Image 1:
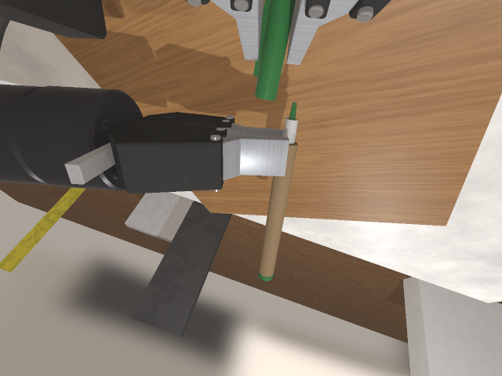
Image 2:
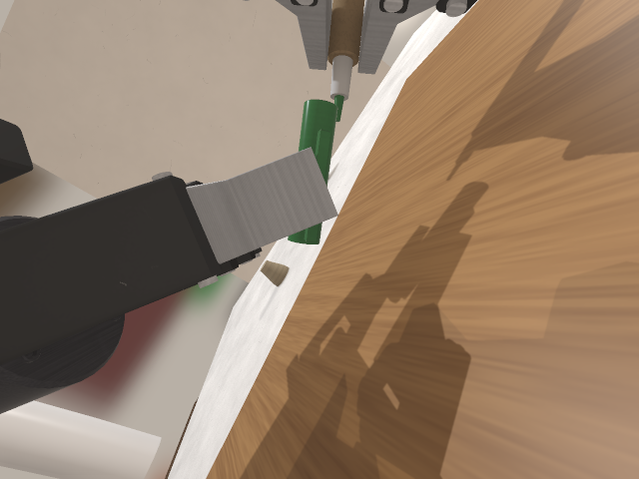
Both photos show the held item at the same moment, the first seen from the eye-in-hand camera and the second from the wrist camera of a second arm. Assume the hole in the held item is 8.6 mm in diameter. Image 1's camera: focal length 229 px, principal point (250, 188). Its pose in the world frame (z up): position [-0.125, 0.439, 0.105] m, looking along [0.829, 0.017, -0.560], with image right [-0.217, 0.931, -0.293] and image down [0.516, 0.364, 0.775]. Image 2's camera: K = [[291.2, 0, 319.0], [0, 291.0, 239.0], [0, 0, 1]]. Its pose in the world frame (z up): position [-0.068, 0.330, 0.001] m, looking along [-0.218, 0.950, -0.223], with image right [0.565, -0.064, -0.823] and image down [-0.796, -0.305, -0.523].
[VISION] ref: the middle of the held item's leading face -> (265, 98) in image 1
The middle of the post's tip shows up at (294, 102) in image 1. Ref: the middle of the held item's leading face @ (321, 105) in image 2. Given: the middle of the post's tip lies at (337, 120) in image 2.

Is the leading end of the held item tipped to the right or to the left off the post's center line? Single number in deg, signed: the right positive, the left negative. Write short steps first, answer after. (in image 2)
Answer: Leading end at (321, 105)
30 mm back along its center line: (308, 199)
If it were straight, that would be at (312, 199)
The difference has a component of 3.4 px to the left
At about 3.06 px/mm, that's 3.4 / 3.06 = 1.1 mm
Its back end leans asin(1.1 / 30) = 2° that way, so its leading end points to the right
So: 2

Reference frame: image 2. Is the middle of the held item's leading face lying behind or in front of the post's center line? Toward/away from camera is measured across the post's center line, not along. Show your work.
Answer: Image 2: leading end at (321, 105), post at (337, 120)
Image 1: leading end at (265, 98), post at (294, 102)
Let g be the gap along the axis, d the offset away from image 2's camera, and s the offset to the right in image 2
s ≈ -6.0 mm
In image 2 it looks -4.2 mm out along the axis: 0.94 g + 0.33 d + 0.01 s = -4.2
In image 1 it looks -15.1 mm across the axis (right is positive): 0.99 d - 0.12 s = -15.1
Solving: g = 1.2 mm, d = -16.0 mm
So: In front

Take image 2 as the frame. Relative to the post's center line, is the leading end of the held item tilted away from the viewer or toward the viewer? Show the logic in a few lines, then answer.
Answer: If it were straight, the held item would be seen about 68° from end-on
It's seen about 73° from end-on
Its back end leans 73 - 68 = 5° away from the viewer, so its leading end points toward the viewer
So: Toward
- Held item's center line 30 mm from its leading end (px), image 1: (278, 27)
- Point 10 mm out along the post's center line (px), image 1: (298, 81)
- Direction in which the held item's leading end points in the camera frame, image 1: [-0.17, 0.85, 0.49]
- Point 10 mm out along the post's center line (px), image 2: (334, 148)
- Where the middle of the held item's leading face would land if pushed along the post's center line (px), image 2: (321, 101)
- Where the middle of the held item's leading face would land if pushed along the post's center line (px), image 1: (264, 100)

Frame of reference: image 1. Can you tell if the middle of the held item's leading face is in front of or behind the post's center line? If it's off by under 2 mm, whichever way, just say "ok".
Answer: In front

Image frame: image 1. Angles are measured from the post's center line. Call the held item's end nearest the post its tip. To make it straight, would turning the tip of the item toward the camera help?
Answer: Yes
